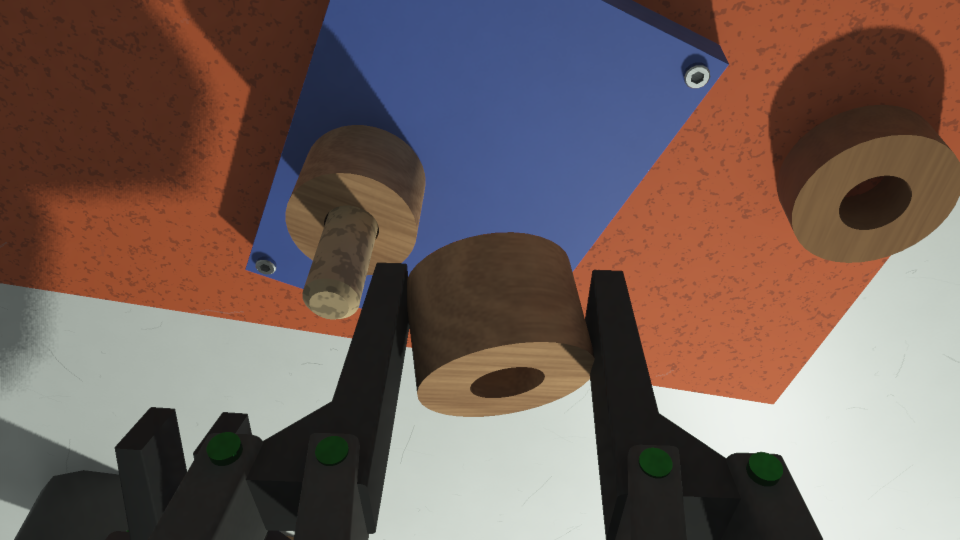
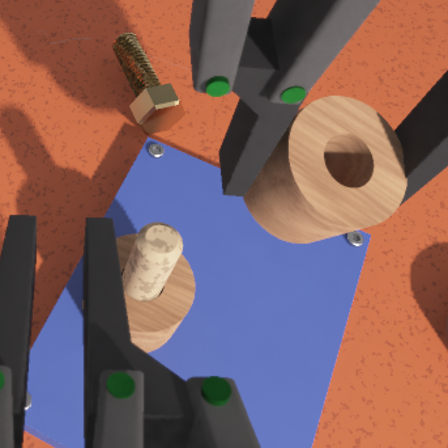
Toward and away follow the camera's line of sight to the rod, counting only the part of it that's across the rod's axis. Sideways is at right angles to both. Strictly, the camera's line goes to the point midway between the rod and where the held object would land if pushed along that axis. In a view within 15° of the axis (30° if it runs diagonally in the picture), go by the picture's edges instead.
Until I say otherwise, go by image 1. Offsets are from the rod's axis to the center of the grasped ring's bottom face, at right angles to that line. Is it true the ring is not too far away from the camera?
Yes

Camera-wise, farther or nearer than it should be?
Nearer

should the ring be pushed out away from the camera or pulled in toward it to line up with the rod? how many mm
pushed out away from the camera, 22.4 mm

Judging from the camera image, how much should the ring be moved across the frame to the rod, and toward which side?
31.3 mm toward the left

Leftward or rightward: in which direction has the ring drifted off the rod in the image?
Rightward

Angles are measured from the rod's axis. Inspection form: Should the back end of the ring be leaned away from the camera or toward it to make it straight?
The back end should be leaned 14° toward the camera.

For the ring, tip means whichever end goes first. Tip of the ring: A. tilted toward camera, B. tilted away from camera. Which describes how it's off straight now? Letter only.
A

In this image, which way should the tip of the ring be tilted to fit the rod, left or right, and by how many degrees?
Right, 14 degrees

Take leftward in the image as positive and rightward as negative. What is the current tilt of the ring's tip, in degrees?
14°

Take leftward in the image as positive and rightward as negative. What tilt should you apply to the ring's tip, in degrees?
-14°
